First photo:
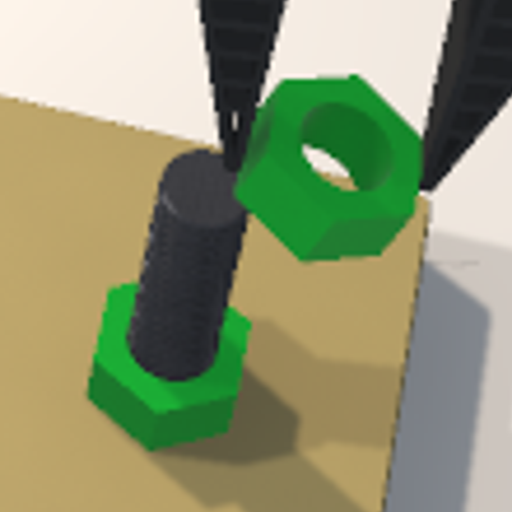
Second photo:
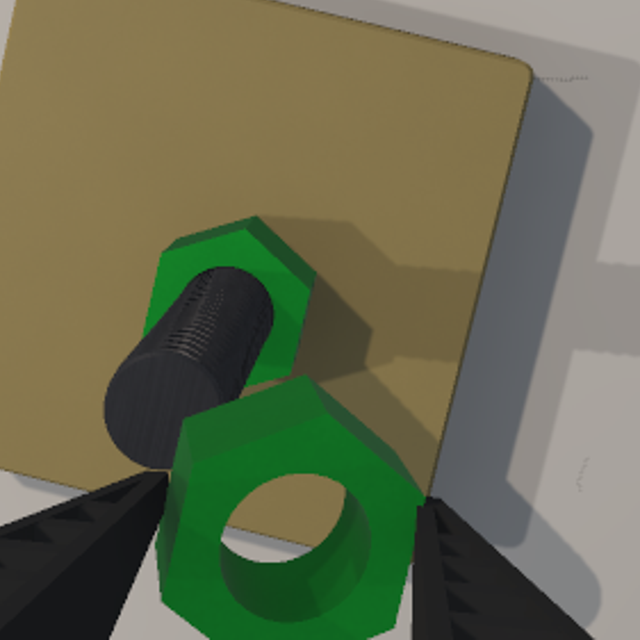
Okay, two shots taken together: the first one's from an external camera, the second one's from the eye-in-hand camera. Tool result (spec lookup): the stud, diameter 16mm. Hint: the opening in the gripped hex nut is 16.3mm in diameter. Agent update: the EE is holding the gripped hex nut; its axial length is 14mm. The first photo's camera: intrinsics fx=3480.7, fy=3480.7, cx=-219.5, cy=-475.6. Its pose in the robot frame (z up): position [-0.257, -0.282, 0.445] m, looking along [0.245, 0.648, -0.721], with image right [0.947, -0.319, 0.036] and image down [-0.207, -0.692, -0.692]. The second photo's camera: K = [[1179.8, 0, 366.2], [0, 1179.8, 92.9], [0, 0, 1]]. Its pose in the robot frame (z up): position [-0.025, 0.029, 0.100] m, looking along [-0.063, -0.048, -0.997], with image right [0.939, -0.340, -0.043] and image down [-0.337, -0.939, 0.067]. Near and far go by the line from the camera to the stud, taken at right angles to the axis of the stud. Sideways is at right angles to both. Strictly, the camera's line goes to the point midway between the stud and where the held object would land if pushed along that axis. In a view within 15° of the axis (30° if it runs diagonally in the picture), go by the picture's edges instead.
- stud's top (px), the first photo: (206, 187)
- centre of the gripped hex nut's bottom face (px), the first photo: (312, 190)
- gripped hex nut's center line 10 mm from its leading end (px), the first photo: (337, 158)
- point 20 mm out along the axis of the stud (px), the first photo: (222, 118)
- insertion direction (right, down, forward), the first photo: [-0.04, 0.69, 0.72]
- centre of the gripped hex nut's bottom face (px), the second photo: (277, 495)
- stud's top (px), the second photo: (162, 412)
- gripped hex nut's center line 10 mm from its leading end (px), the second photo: (290, 533)
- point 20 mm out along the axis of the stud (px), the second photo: (123, 474)
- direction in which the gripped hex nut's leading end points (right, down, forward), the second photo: [-0.22, -0.08, 0.97]
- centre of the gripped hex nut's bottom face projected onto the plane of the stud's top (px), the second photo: (286, 463)
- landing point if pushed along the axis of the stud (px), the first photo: (303, 223)

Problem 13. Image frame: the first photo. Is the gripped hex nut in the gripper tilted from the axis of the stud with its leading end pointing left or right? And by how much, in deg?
15.0 degrees left

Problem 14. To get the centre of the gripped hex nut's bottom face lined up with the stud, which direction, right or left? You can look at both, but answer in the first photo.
left

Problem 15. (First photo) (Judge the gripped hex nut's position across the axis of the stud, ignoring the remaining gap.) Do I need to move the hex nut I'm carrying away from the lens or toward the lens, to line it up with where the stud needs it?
I need to move it away from the lens.

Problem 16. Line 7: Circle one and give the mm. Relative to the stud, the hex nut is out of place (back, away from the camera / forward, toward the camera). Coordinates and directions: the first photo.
Forward, toward the camera, 1.9 mm
